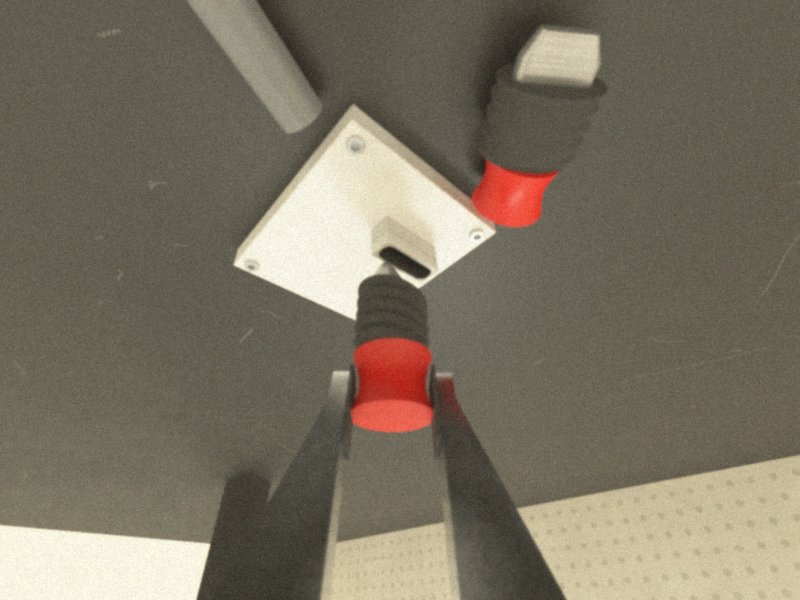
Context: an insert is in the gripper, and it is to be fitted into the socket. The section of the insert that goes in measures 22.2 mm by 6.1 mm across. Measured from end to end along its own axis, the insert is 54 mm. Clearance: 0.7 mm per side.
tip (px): (393, 275)
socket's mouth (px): (405, 263)
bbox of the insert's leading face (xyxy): [379, 262, 406, 286]
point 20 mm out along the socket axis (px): (408, 306)
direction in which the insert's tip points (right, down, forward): [0.00, -0.80, 0.60]
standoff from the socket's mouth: 3.9 mm
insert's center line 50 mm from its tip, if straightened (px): (399, 401)
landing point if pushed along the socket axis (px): (393, 267)
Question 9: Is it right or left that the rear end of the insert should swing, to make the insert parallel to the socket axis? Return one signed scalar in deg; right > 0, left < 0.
+2.3
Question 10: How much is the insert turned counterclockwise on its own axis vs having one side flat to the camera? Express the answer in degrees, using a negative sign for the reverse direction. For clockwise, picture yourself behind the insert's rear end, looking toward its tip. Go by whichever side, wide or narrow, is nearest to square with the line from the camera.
+29.0
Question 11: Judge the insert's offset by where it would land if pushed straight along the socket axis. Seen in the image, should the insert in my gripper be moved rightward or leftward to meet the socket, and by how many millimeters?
Rightward, 4.8 mm
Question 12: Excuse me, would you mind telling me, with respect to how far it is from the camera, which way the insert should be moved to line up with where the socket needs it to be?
Nearer the camera
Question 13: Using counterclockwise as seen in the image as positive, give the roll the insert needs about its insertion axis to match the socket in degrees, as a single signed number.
20.2
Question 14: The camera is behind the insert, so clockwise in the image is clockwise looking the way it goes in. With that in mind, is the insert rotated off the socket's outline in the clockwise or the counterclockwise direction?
It's rotated off in the clockwise direction.
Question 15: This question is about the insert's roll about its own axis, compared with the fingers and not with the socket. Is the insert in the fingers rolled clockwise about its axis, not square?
no
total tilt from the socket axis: 2.7 deg
